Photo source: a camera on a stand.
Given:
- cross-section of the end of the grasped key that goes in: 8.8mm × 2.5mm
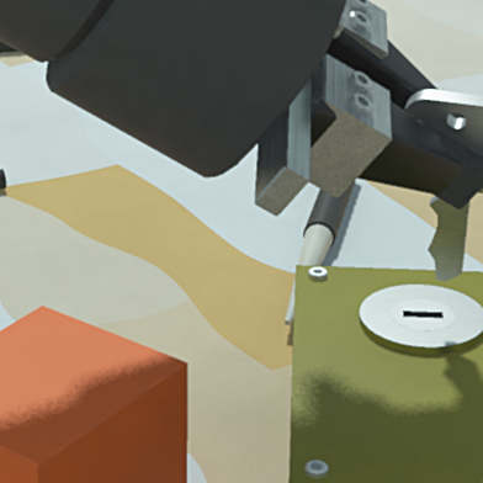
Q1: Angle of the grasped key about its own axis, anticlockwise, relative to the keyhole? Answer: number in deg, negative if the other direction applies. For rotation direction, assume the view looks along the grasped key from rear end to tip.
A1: -12
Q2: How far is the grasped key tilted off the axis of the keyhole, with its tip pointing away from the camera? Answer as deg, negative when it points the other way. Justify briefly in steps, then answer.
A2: If it were straight, the grasped key would be seen about 62° from end-on
It's seen about 51° from end-on
Its rear end leans 62 - 51 = 11° nearer to the camera, so its tip points further from the camera
=> +11
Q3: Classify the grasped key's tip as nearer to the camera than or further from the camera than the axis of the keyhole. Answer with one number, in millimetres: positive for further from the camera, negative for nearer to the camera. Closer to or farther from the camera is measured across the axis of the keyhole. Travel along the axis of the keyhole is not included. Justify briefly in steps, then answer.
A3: Tip at (442, 277), keyhole at (422, 314)
Gap along the axis ≈ 12.1 mm
Pushed straight in, it lands at (438, 322)
Its miss has a component of 6.9 px nearer to the camera
Scale that way ≈ 2.11 px/mm
Offset = 6.9 / 2.11 = 3.3 mm
=> -3.3
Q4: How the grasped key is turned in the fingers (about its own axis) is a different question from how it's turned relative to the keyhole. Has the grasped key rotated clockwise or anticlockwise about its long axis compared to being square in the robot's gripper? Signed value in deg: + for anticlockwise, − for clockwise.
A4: -12
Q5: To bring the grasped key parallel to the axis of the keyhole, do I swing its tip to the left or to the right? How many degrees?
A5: 1° right
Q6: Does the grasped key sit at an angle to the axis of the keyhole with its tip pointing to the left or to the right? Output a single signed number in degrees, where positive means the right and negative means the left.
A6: -1
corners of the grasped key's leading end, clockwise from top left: (437, 272), (448, 274), (447, 281), (435, 279)
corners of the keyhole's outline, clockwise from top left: (402, 310), (442, 312), (443, 318), (402, 317)
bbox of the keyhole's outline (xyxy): [402, 310, 443, 318]
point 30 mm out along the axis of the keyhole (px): (431, 199)
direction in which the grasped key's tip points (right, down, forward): [0.05, 0.78, 0.63]
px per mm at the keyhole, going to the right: 4.3
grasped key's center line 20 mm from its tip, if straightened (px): (448, 198)
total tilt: 11°
